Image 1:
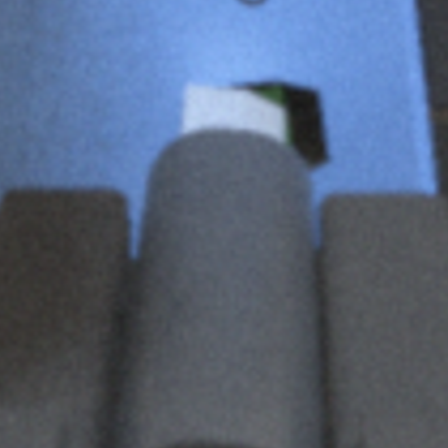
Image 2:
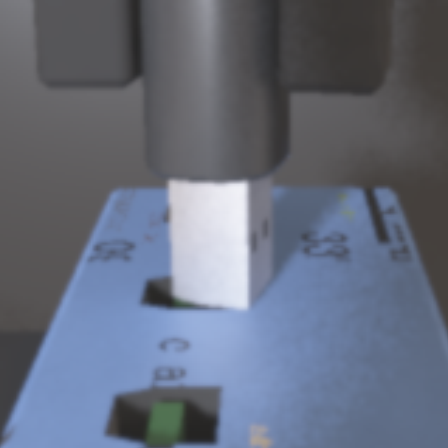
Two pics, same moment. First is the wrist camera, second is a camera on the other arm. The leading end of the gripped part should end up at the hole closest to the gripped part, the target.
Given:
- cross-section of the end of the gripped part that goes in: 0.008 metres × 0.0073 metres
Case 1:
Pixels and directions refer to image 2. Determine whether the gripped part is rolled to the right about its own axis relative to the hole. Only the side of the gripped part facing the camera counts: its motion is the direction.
No
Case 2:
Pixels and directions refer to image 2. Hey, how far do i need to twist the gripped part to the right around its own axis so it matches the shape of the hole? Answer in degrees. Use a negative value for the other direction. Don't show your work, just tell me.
15
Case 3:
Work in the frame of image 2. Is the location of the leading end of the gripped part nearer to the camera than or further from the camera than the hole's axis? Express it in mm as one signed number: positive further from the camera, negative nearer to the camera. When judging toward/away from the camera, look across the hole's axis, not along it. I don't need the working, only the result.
-0.4
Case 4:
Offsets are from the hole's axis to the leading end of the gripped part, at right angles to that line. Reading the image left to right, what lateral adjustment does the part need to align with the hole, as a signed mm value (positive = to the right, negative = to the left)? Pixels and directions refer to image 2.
-3.2 mm
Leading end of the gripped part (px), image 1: (230, 137)
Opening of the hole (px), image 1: (272, 133)
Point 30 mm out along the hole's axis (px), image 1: (275, 351)
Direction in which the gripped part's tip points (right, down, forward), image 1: [0.04, -0.53, 0.85]
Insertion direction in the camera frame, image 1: [0.04, -0.53, 0.85]
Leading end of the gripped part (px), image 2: (221, 290)
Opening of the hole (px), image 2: (186, 291)
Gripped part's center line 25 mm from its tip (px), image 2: (217, 15)
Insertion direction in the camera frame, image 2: [0.00, 0.87, 0.49]
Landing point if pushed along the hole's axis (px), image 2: (221, 292)
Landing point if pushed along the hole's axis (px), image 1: (230, 136)
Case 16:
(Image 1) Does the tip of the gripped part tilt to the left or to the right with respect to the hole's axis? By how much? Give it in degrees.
0°
